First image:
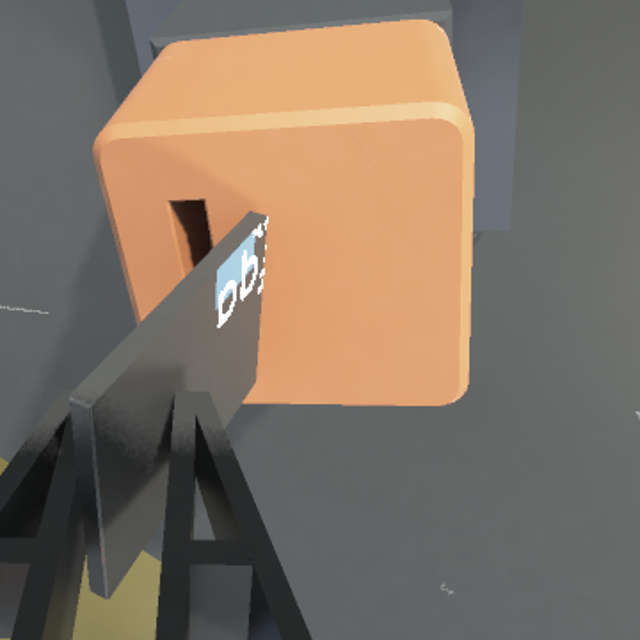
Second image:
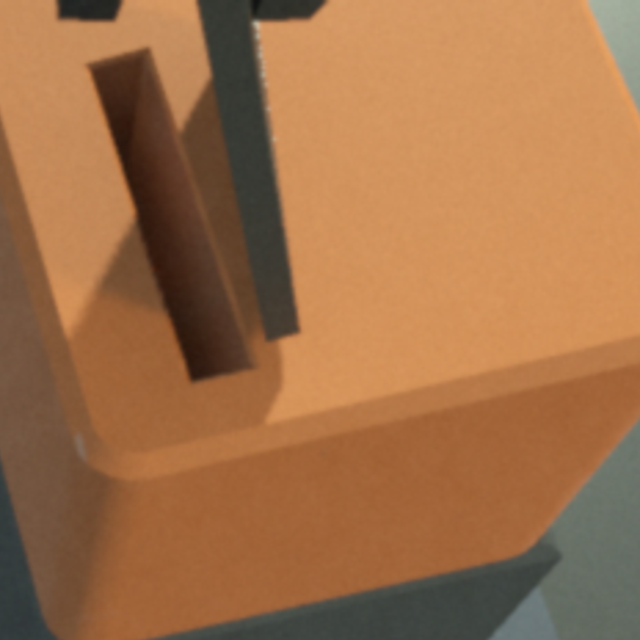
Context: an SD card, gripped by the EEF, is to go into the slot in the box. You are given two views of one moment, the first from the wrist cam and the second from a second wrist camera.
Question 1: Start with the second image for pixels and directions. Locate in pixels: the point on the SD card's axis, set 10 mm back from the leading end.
(243, 77)
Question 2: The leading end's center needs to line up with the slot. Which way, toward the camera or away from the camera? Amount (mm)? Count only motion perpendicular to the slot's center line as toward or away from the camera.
toward, 2.4 mm
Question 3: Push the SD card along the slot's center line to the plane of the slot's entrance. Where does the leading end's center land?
(260, 190)
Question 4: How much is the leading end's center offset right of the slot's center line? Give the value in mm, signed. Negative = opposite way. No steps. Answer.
+5.5
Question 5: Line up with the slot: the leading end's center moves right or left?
left
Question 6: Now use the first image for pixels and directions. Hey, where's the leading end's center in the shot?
(253, 301)
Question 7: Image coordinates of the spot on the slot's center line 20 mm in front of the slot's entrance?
(163, 423)
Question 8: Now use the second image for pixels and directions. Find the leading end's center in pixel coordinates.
(262, 183)
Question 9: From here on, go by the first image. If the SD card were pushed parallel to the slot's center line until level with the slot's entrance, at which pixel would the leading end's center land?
(254, 298)
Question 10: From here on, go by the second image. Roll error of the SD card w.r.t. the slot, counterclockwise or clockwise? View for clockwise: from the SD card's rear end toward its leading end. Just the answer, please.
clockwise
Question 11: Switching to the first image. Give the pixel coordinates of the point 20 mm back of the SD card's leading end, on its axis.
(164, 413)
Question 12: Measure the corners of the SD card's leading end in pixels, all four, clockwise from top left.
(250, 209), (268, 214), (256, 381), (241, 375)
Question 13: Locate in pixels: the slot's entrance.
(204, 296)
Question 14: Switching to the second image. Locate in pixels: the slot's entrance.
(167, 209)
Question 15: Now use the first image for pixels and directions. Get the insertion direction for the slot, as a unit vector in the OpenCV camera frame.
[0.16, -0.51, 0.84]
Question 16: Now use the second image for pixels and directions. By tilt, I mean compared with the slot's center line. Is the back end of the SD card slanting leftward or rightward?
It slants leftward.
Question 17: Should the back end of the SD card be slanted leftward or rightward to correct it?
It should be slanted rightward.
